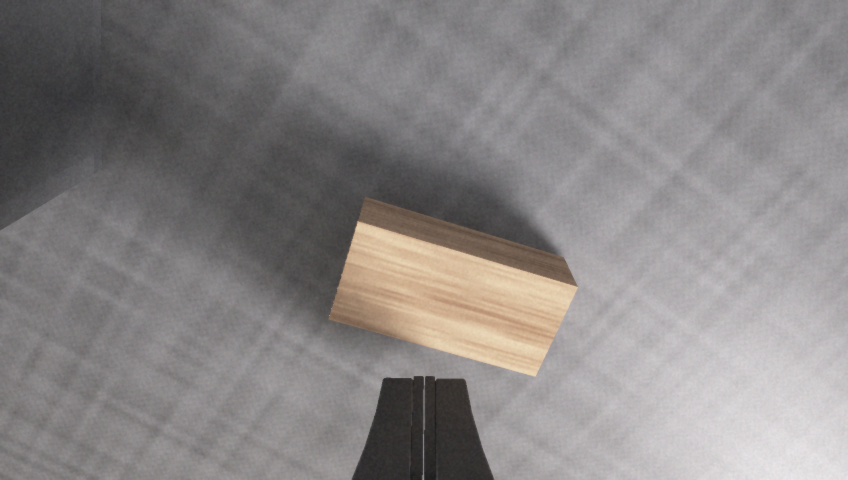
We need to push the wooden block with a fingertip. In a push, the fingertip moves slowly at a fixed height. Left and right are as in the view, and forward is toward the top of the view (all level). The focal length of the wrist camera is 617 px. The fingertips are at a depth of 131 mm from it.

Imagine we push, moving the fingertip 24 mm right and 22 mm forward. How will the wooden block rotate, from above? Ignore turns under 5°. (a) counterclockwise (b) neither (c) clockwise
a

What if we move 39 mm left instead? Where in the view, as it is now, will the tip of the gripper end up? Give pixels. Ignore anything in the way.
(239, 396)
